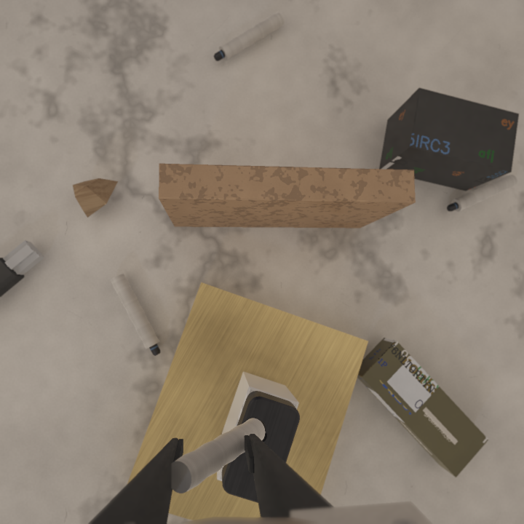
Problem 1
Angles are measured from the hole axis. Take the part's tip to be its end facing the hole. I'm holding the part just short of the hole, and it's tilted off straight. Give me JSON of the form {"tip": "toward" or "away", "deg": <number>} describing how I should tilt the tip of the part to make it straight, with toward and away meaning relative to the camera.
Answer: {"tip": "toward", "deg": 14}

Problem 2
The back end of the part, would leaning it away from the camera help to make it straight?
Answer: Yes

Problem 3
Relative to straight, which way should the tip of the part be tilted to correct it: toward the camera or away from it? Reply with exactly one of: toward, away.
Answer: toward

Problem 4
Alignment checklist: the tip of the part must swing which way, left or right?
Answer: left

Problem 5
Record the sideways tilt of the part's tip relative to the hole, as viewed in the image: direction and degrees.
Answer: Right, 30°

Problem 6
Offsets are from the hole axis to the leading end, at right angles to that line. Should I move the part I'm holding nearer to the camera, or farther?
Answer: I should move it farther.
